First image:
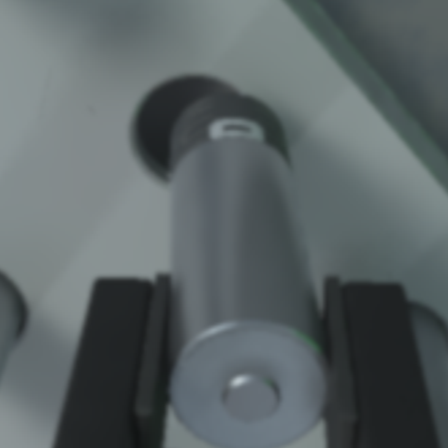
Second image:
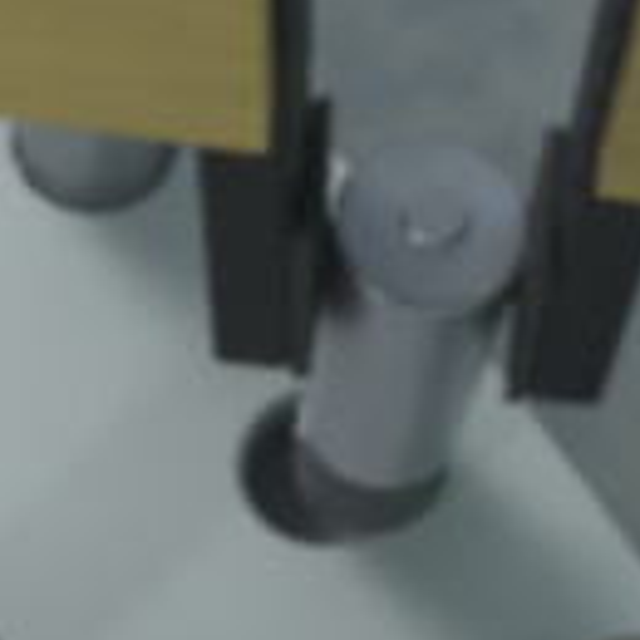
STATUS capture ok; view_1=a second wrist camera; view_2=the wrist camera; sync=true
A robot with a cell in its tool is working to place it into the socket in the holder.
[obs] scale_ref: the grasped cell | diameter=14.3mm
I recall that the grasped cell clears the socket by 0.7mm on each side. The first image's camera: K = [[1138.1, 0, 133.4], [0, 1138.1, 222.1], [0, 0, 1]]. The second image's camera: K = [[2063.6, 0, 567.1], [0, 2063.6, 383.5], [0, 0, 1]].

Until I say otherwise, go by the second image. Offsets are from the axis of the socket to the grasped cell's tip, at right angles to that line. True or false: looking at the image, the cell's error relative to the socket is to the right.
True
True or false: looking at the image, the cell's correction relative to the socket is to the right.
False
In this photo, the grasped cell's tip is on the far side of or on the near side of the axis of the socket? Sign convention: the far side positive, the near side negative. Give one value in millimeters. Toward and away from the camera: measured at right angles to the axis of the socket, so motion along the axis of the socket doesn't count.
0
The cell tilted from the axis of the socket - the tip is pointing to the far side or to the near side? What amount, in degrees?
Far side, 2.1°
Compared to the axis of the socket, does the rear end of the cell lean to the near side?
Yes
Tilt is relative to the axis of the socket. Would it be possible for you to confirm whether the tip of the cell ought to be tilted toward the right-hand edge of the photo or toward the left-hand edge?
It ought to be tilted toward the right-hand edge.
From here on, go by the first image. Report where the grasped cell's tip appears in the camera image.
(227, 143)
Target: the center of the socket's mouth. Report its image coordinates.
(195, 136)
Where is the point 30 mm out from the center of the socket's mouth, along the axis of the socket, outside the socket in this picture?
(181, 249)
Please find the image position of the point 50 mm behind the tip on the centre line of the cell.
(250, 391)
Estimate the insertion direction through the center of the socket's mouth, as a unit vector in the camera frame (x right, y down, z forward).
[0.09, -0.46, 0.88]
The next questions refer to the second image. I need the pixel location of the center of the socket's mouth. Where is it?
(325, 465)
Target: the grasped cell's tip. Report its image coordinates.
(370, 462)
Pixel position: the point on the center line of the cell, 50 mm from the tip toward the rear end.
(433, 220)
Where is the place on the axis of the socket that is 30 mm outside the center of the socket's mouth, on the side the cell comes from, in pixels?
(330, 324)
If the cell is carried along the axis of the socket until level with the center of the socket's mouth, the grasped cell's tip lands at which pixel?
(369, 471)
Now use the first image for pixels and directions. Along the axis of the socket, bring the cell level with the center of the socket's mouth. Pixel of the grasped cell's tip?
(228, 136)
